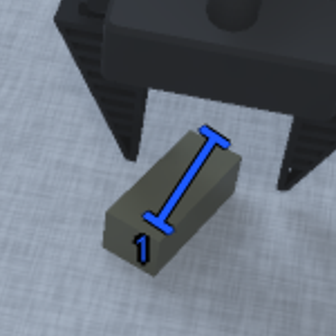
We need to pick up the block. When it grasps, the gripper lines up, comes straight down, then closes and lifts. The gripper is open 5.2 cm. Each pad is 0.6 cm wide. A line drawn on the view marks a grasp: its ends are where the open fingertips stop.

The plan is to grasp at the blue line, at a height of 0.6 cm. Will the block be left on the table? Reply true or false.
true
